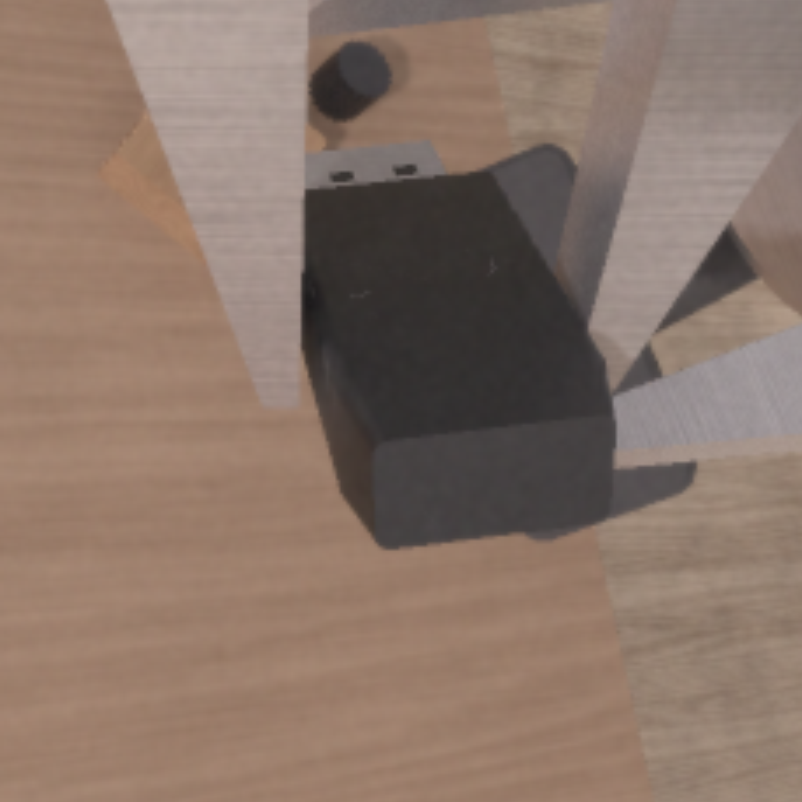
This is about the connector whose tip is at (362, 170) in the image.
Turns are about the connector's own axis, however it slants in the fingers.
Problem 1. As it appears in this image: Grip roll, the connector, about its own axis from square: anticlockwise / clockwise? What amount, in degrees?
Anticlockwise, 3 deg

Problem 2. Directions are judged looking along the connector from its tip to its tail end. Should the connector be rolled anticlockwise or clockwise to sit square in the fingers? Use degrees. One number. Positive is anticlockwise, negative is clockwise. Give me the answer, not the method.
3
